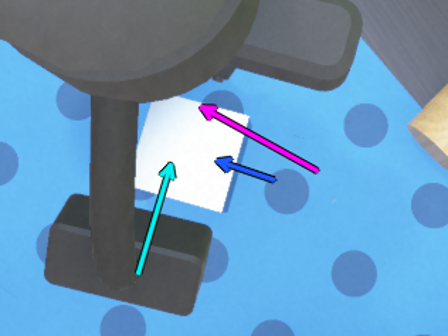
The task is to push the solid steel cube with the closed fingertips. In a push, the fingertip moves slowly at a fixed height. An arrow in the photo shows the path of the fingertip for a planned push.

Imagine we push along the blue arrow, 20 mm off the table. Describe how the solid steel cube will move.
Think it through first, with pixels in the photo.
The push goes from (273, 179) to (218, 161).
In the photo, it goes mostly left.
The center of mass is at (192, 153).
The push's line passes through the center of mass.
Pushing left, through the center of mass, slides it with almost no turn.
Answer: It slides along with almost no turn.
